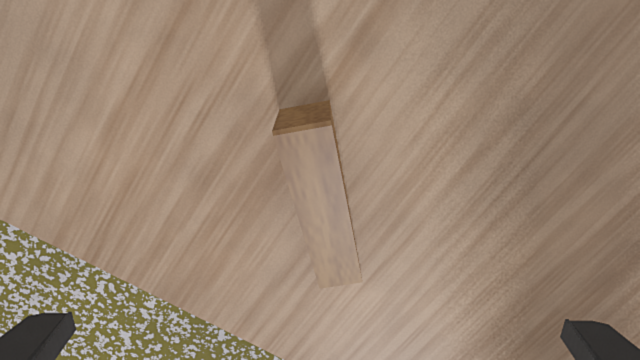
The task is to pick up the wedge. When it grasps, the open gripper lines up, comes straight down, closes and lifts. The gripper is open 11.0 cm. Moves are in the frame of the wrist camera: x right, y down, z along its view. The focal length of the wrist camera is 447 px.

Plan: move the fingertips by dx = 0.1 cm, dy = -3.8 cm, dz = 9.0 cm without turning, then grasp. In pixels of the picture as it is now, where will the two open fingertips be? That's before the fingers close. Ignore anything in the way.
(191, 164) and (449, 167)

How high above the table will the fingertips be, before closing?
1.3 cm

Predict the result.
It's held firmly, and lifts cleanly.
